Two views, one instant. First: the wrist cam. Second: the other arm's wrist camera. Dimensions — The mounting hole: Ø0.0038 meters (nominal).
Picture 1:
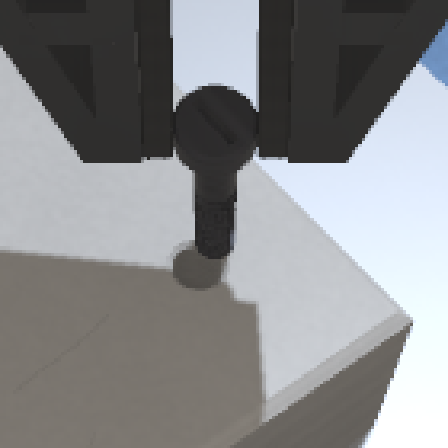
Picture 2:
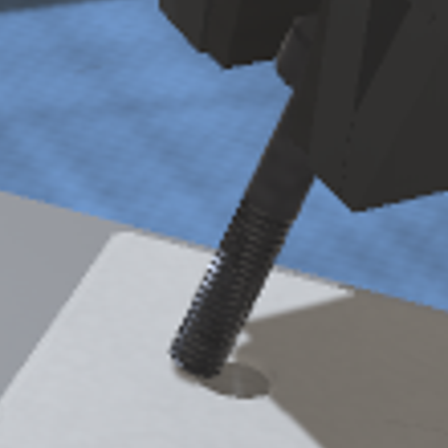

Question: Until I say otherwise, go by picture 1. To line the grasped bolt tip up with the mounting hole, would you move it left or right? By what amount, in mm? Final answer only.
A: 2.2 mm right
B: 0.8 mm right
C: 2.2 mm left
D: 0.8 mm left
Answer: D
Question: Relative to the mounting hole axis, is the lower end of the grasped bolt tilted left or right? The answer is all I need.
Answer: Right
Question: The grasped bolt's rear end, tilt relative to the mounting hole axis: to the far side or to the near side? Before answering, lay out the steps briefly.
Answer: If it were straight, the grasped bolt would be seen about 37° from end-on
It's seen about 24° from end-on
Its rear end leans 37 - 24 = 13° to the near side, so its lower end points to the far side
=> Near side
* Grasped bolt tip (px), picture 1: [215, 242]
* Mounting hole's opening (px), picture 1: [198, 265]
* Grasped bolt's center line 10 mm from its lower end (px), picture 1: [215, 182]
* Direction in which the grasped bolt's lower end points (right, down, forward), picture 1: [0.00, 0.38, 0.93]
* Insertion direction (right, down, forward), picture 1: [-0.13, 0.55, 0.83]
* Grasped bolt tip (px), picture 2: [194, 361]
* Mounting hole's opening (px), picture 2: [235, 374]
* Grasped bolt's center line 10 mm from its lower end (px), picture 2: [272, 200]
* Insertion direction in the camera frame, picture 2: [-0.11, 0.80, 0.58]
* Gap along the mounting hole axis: 0.5 mm
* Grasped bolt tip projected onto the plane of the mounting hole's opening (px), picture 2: [193, 369]
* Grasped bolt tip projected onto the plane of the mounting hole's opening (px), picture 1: [214, 246]
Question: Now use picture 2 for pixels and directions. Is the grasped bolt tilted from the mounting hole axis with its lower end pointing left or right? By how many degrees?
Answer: Left, 14 degrees
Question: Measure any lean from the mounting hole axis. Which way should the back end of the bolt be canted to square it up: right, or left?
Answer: It should be canted left.
